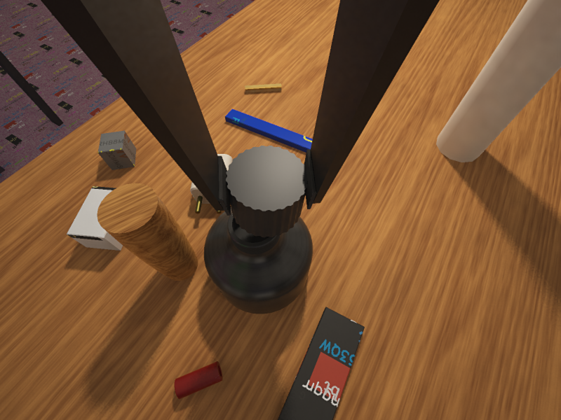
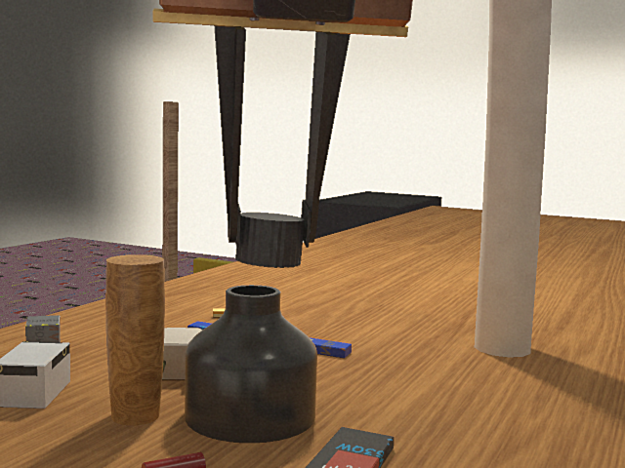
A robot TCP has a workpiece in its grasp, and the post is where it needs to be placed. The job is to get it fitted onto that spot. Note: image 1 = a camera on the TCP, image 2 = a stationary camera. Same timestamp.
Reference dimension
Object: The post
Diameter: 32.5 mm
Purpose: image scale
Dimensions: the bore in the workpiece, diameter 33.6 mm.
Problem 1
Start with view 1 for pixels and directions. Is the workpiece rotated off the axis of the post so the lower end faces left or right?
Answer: Left
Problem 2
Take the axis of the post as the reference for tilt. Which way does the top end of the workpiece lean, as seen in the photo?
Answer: Right
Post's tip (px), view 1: [254, 222]
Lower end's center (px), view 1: [266, 205]
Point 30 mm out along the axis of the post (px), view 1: [249, 195]
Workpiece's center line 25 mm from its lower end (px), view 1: [267, 178]
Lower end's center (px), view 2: [268, 261]
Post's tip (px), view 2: [253, 290]
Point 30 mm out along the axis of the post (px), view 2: [254, 240]
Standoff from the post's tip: 17 mm
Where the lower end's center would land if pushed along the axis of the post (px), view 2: [267, 290]
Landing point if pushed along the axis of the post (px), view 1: [268, 220]
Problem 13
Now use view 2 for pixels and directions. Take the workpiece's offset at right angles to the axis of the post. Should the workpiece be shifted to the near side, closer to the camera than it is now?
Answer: Yes
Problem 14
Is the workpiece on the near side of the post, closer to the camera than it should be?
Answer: No
